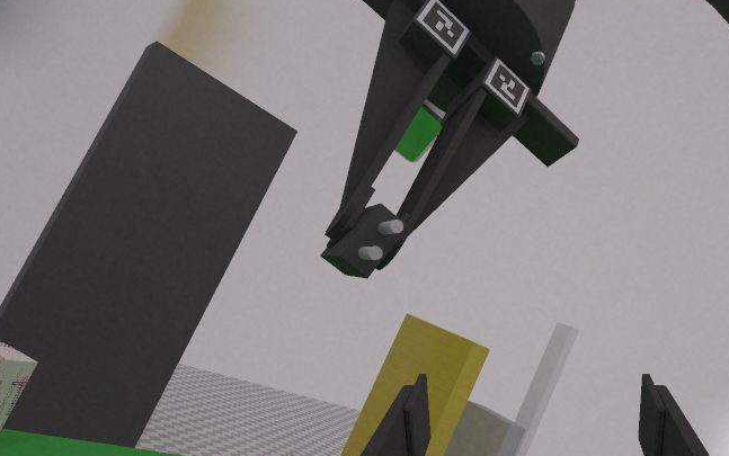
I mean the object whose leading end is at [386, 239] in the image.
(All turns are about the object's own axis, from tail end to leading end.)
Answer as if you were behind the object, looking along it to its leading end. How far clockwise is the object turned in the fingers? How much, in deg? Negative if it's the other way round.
-4
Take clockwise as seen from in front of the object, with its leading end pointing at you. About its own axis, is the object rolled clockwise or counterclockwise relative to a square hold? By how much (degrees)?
4° clockwise
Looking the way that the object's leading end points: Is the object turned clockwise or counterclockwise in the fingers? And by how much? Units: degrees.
4° counterclockwise
